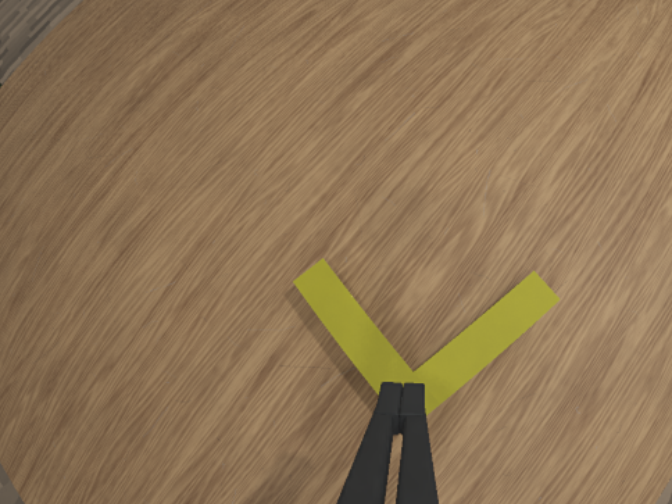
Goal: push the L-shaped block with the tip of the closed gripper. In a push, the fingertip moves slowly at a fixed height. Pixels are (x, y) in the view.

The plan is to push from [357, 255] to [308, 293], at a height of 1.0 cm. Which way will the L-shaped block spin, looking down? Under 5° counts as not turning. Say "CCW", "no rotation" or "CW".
CCW
